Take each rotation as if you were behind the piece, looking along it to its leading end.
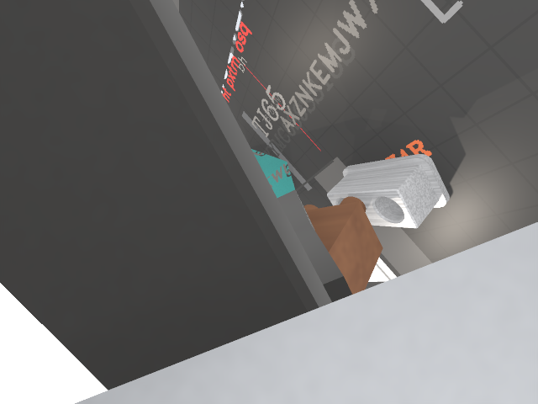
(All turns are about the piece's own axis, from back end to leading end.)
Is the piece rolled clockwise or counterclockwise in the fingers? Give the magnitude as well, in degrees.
counterclockwise, 4°
